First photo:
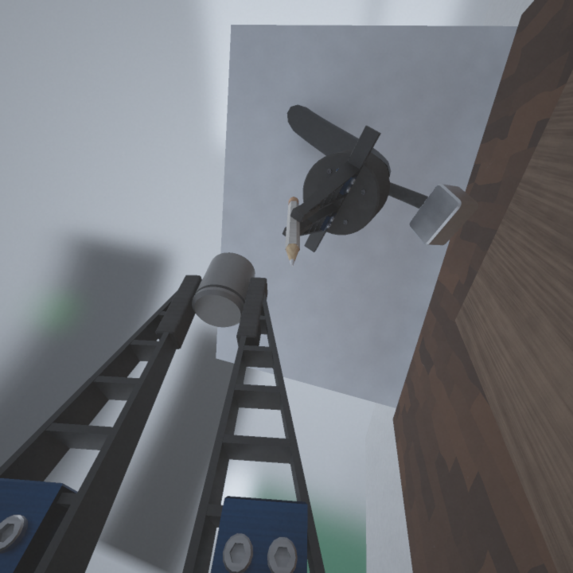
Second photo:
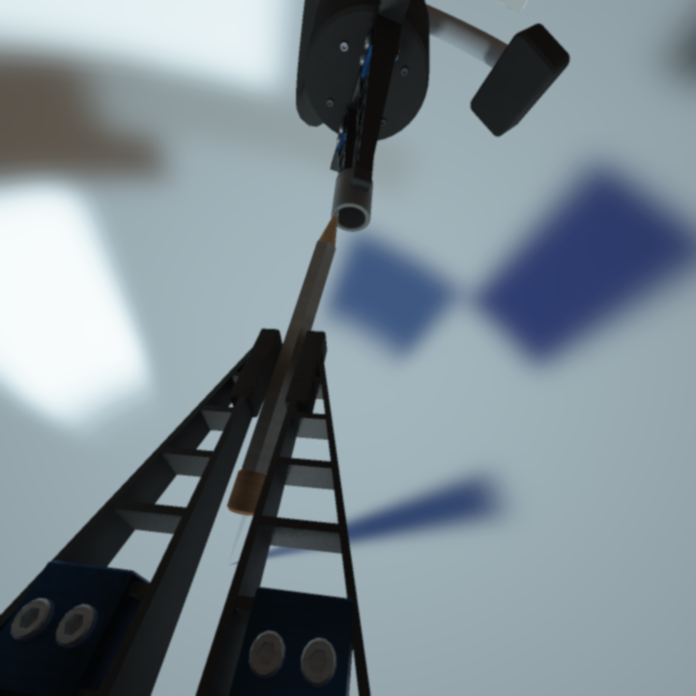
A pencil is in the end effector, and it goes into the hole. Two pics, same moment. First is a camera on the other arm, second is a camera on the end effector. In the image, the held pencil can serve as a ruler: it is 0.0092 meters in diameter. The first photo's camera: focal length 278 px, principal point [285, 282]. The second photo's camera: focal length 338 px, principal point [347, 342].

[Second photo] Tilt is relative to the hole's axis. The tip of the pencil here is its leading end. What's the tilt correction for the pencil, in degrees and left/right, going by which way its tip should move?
8° left
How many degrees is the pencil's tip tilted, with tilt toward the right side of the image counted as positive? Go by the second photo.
8°
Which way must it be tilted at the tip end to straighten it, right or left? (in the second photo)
left
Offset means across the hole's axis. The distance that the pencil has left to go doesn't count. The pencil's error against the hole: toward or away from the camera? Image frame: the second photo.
Toward
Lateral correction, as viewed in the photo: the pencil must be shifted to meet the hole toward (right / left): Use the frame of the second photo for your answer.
Right
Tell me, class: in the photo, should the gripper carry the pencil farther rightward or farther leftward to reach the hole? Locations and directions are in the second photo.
It should carry it farther rightward.
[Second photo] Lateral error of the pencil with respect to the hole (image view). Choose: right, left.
Left
